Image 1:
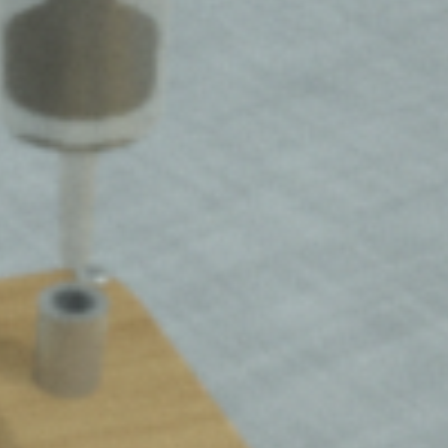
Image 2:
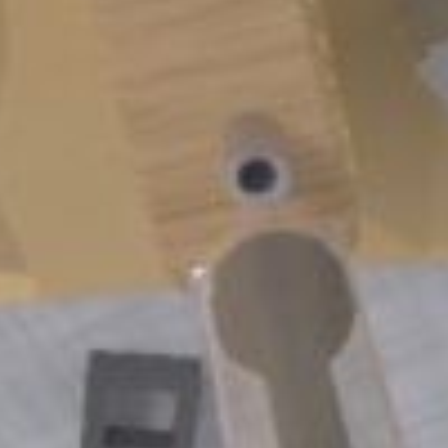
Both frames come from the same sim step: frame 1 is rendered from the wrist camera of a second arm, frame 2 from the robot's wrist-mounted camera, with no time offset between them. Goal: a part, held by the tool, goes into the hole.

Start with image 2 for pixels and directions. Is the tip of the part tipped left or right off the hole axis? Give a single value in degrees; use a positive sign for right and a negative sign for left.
-3.3
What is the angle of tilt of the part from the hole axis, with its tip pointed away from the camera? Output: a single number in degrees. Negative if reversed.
1.4
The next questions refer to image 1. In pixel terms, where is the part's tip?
[74, 260]
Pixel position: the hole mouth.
[73, 301]
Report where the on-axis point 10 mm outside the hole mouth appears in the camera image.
[80, 225]
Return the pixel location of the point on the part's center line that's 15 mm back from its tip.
[78, 144]
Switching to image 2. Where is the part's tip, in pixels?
[258, 204]
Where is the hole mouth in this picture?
[257, 177]
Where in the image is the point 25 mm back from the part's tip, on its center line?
[281, 303]
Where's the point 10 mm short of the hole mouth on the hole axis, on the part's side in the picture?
[260, 215]
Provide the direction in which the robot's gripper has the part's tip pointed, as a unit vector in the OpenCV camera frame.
[-0.13, -0.58, 0.80]
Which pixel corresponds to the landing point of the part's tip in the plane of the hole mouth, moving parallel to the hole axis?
[256, 187]
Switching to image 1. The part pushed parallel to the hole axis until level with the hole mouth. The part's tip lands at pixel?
[71, 294]
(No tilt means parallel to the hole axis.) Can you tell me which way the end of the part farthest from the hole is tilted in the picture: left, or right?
Left
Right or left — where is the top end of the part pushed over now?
It is pushed over to the left.
